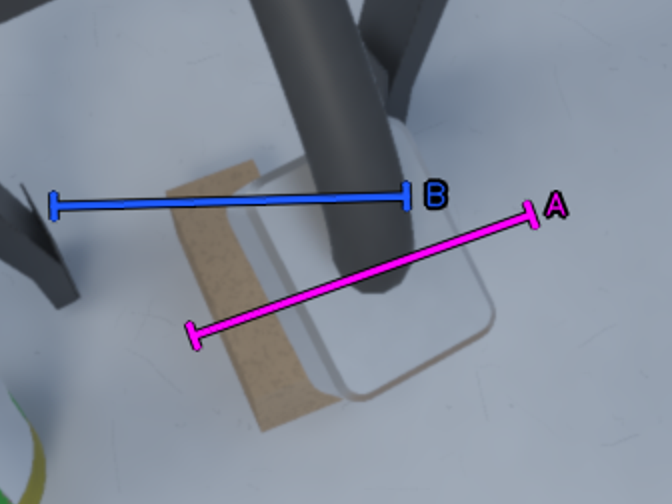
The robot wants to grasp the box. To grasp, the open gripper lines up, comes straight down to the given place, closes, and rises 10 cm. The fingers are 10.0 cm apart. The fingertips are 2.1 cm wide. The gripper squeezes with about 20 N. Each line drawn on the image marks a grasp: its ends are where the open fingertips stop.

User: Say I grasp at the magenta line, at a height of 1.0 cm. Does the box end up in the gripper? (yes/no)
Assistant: yes
